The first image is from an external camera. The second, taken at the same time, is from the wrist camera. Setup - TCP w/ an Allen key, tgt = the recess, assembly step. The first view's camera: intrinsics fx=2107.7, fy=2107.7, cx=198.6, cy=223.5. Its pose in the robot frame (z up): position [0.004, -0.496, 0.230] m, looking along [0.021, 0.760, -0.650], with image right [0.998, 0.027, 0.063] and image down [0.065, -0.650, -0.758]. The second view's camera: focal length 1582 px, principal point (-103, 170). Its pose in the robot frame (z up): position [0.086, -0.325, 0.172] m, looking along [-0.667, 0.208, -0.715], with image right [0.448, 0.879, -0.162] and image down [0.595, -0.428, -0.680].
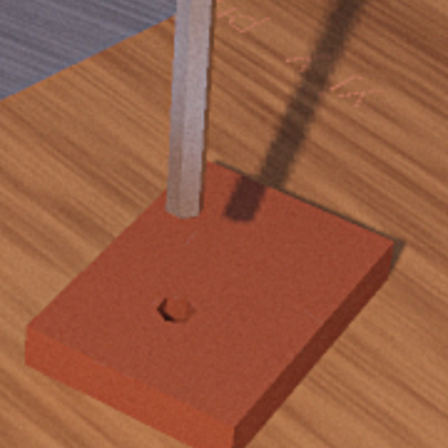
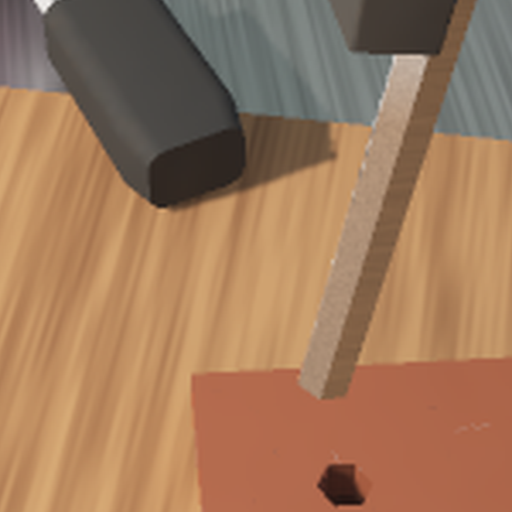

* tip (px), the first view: (184, 211)
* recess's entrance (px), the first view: (176, 309)
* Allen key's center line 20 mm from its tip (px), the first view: (191, 85)
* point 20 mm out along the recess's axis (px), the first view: (183, 211)
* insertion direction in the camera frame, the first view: [-0.06, 0.76, 0.65]
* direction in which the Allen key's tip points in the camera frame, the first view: [-0.05, 0.89, 0.45]
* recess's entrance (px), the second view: (344, 484)
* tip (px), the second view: (322, 383)
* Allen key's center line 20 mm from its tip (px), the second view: (367, 241)
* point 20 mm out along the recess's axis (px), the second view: (352, 383)
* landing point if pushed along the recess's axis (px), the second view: (316, 501)
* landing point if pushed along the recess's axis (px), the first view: (175, 327)
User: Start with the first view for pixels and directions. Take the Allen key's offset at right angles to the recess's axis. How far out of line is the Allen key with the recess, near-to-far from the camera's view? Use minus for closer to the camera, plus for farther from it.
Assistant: -4 mm
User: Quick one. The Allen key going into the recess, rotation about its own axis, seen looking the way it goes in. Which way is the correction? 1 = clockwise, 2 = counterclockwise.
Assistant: 1
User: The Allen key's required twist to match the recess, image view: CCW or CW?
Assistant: CW
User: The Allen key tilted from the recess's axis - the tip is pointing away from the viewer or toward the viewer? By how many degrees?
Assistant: 13.6° toward
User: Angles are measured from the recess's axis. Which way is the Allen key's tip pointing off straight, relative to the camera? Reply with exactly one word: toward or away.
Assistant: toward
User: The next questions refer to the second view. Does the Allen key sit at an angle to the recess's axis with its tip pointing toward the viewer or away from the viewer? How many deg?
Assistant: 9.6° toward
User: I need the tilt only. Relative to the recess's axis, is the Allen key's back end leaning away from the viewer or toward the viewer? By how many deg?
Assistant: 9.6° away
